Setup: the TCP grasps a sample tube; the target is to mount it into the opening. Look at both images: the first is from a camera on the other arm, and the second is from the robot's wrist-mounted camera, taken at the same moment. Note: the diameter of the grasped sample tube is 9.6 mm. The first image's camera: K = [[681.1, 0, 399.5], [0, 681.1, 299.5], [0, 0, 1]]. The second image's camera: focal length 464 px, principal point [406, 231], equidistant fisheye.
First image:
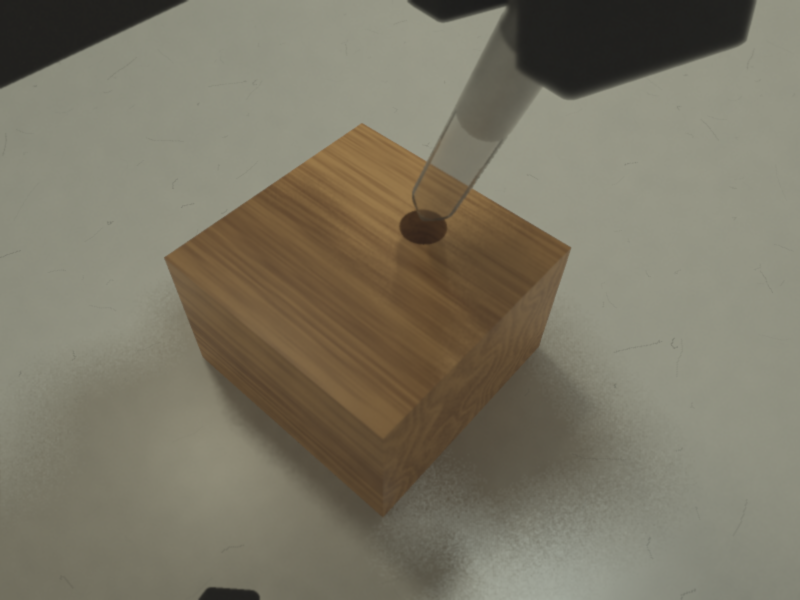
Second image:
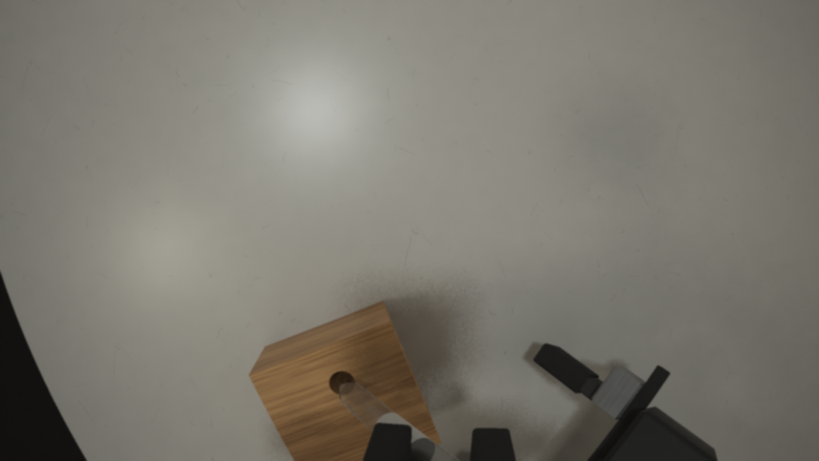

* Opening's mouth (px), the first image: [423, 226]
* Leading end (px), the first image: [424, 215]
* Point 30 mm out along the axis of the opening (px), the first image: [431, 110]
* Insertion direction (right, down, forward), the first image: [-0.02, 0.61, 0.79]
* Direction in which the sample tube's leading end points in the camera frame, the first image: [-0.21, 0.29, 0.93]
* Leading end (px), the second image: [342, 386]
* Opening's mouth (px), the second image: [342, 383]
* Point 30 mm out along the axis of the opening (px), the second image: [340, 417]
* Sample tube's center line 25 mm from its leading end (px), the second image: [370, 410]
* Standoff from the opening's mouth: 3.5 mm
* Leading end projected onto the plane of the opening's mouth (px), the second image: [342, 383]
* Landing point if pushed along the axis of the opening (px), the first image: [423, 227]
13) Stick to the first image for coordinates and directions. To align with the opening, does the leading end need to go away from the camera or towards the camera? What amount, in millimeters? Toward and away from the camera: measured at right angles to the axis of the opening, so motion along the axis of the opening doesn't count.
0.2 mm away
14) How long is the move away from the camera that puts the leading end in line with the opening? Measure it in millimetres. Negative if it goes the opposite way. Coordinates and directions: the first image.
0.2
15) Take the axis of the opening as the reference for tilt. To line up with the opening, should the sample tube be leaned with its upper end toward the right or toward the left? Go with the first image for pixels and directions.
Its upper end should be leaned toward the left.
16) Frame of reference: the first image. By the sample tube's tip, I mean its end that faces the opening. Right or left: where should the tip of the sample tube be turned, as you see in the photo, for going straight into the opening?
right
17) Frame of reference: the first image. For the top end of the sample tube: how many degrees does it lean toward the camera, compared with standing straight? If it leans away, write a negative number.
+19°
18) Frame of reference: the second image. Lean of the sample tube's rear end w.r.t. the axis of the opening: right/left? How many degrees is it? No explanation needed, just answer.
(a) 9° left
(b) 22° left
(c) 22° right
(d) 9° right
c
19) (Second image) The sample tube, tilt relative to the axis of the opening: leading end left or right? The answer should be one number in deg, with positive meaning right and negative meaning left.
-22
